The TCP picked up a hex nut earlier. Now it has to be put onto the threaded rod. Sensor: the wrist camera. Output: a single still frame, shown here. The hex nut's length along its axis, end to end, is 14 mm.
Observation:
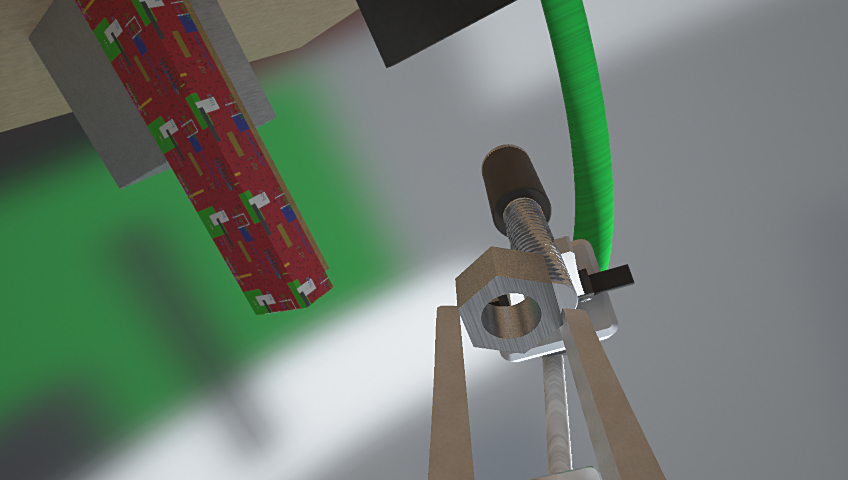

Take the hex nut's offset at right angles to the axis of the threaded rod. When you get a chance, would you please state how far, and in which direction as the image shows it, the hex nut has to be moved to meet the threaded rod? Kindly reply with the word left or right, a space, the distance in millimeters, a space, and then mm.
right 12.0 mm
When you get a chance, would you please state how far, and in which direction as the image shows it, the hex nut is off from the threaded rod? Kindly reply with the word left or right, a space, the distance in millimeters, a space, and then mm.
left 12.0 mm
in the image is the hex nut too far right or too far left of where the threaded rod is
too far left
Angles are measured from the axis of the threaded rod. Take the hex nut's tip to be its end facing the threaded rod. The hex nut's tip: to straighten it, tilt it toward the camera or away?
Away, by 5°.
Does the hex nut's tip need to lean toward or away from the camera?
It needs to lean away from the camera.
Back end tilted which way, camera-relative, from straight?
Away from the camera.
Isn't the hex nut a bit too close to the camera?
Yes
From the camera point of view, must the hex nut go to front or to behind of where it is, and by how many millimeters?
To behind, 13.1 mm
